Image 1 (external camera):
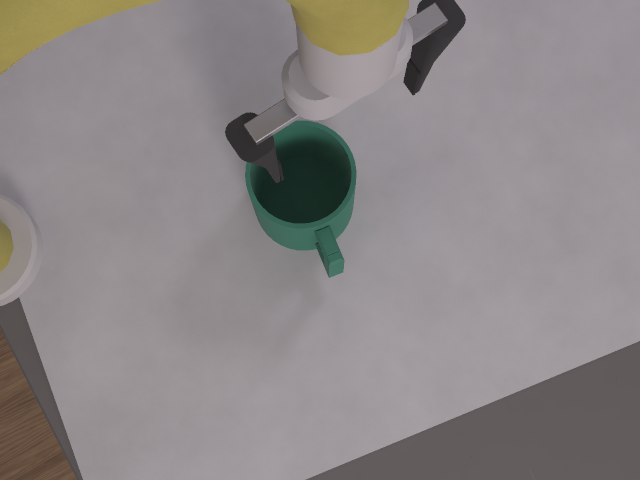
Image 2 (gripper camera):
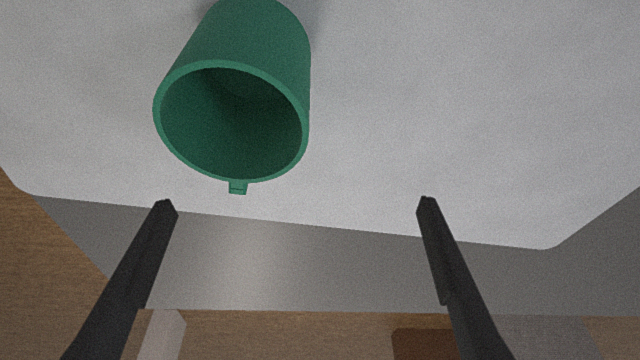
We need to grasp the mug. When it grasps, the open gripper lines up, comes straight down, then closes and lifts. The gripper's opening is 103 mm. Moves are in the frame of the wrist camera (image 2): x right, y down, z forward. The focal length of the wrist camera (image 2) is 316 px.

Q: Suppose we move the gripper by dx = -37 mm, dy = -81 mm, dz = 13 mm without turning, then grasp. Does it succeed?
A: No.
